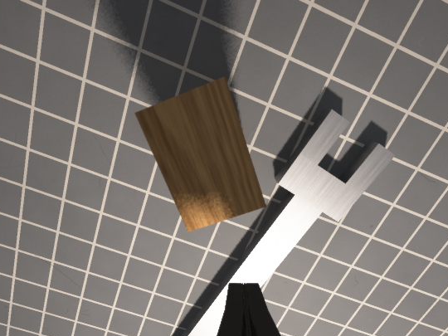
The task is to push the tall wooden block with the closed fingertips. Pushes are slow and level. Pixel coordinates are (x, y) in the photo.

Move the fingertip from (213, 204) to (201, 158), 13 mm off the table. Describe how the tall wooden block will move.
It slides, and turns clockwise by about 15° (seen from above).
